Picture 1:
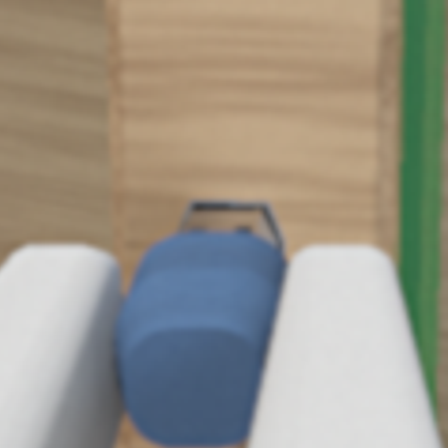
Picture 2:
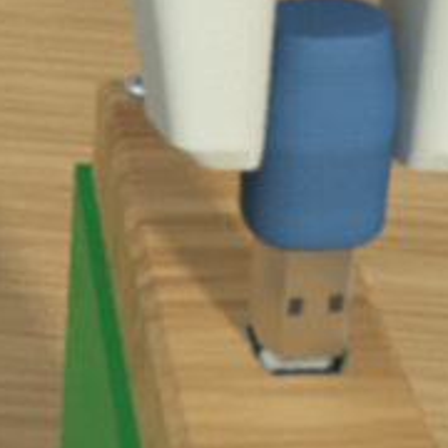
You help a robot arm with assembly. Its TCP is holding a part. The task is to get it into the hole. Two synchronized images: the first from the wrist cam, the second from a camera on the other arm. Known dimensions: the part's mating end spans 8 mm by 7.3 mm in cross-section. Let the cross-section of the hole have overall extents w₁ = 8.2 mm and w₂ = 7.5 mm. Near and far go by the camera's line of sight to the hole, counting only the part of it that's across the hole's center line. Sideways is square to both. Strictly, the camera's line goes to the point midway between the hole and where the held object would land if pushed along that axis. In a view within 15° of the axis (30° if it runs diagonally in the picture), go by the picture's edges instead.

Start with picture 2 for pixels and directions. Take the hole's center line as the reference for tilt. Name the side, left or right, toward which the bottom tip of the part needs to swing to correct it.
left
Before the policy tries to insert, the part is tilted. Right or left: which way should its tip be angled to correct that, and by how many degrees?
Left, 3 degrees
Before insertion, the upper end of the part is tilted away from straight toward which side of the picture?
Left
